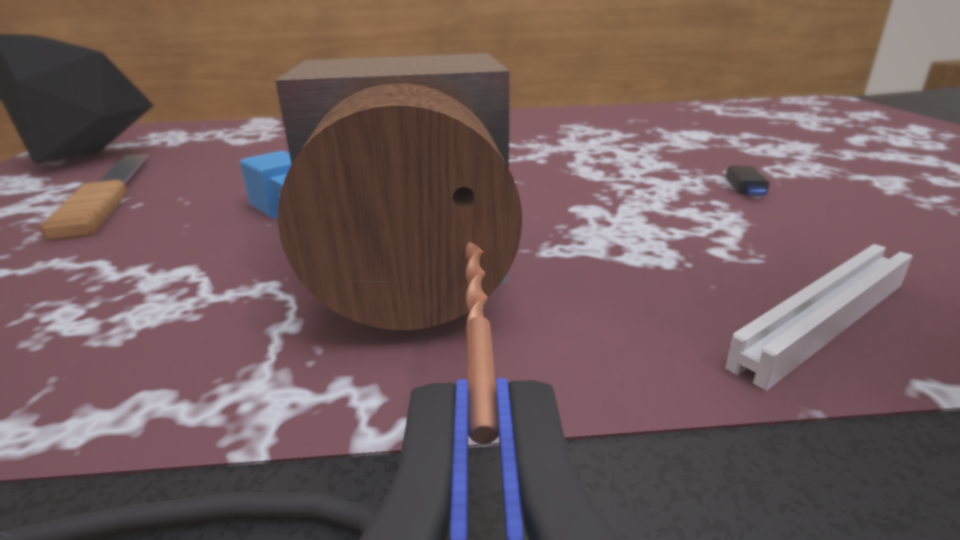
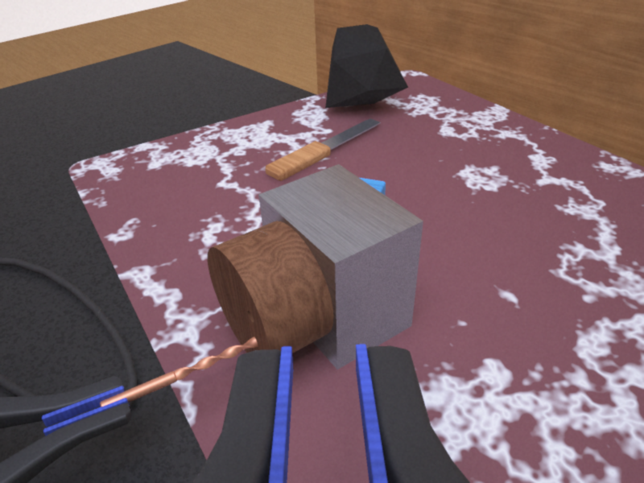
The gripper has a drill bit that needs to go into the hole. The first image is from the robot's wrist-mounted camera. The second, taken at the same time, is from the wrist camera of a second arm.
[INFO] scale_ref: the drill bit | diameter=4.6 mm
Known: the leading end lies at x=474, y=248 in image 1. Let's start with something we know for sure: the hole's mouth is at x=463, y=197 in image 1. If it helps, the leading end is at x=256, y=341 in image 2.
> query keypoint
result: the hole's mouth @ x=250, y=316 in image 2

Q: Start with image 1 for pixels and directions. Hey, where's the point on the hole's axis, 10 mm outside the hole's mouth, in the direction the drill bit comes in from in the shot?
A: x=467, y=212
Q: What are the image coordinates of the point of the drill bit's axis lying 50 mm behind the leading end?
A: x=480, y=370
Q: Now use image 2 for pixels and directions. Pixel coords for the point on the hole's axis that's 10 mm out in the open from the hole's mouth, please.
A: x=229, y=326
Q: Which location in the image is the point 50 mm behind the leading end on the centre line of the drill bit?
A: x=141, y=390
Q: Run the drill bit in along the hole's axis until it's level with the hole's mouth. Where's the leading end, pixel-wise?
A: x=256, y=341
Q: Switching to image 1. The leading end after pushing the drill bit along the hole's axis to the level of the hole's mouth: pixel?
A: x=474, y=247
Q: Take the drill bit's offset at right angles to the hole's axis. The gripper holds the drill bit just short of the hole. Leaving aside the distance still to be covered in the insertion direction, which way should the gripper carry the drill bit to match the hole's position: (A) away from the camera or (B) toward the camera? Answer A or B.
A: B
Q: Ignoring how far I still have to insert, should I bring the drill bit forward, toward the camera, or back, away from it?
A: I should bring it forward.
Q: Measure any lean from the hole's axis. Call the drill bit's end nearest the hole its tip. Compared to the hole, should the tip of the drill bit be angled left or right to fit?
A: Left.
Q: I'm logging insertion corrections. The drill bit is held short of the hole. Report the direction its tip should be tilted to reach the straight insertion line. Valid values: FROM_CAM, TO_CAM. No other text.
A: TO_CAM
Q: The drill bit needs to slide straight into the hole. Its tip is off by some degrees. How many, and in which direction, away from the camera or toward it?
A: 2 degrees, away from the camera.
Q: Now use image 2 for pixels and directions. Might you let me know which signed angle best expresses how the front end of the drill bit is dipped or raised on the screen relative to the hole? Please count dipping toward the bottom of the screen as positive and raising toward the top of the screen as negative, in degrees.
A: +4°
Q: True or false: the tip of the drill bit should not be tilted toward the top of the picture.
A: False
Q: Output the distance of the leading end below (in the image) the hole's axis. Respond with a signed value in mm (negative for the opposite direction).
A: 10.6
